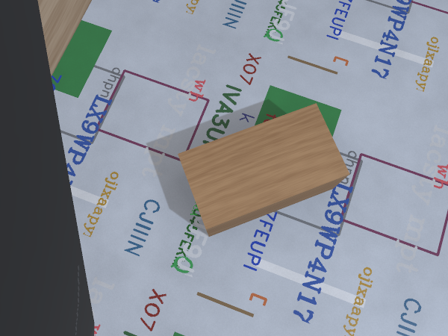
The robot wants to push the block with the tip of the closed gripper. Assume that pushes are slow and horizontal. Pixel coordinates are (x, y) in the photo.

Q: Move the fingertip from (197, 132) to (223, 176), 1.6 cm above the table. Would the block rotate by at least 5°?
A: Yes

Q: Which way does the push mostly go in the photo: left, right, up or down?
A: down
